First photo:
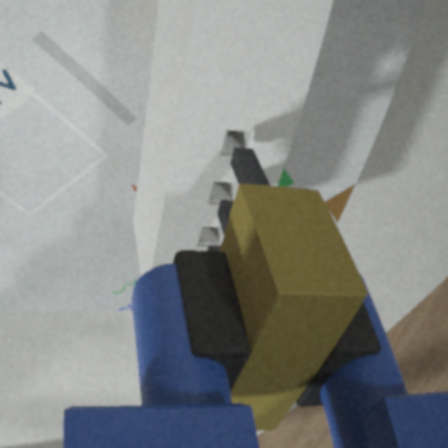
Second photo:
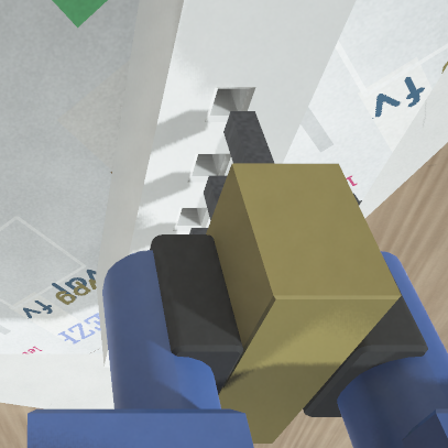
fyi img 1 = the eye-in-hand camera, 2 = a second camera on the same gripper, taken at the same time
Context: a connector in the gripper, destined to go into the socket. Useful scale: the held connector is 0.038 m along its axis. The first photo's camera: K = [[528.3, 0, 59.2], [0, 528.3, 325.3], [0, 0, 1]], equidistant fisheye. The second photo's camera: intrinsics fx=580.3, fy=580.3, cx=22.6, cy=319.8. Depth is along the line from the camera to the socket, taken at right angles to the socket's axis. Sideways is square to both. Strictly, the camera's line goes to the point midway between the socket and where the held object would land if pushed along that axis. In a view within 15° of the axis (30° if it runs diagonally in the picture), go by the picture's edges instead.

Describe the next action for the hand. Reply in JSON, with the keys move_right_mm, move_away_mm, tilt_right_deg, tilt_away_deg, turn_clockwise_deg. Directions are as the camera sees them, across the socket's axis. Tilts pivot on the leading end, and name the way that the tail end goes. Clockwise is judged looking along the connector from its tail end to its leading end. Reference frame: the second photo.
{"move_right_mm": -0.4, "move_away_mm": -0.2, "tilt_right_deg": 0, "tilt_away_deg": -1, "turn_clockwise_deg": 0}

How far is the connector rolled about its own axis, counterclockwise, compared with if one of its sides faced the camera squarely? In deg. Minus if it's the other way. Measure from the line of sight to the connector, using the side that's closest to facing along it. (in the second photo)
-26
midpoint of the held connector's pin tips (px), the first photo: (227, 207)
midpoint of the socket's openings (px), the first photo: (225, 193)
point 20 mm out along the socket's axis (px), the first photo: (249, 268)
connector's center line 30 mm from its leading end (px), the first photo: (266, 334)
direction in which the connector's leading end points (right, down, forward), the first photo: [0.00, -0.80, 0.61]
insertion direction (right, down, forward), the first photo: [0.00, -0.80, 0.60]
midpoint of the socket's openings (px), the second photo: (209, 168)
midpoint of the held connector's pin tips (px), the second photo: (216, 184)
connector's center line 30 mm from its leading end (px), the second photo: (259, 335)
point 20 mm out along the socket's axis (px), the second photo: (234, 256)
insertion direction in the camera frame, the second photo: [0.00, -0.81, 0.59]
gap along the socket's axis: 4 mm
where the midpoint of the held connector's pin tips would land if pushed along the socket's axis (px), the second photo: (212, 167)
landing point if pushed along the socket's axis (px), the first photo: (222, 193)
